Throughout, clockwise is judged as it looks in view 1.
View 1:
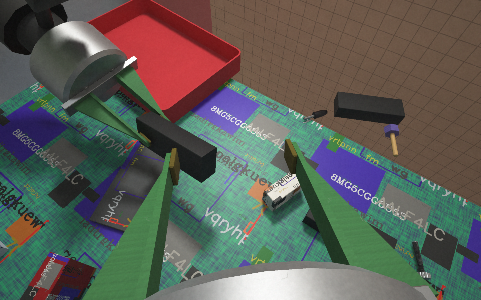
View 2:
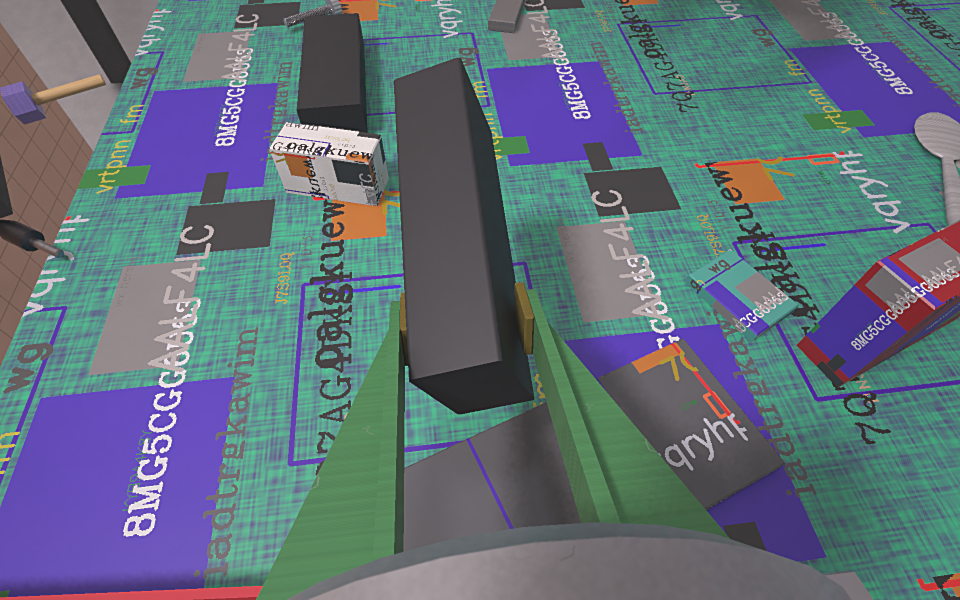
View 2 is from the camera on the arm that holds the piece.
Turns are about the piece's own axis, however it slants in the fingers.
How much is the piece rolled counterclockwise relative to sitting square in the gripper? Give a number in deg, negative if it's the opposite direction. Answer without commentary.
-19
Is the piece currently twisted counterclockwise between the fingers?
no
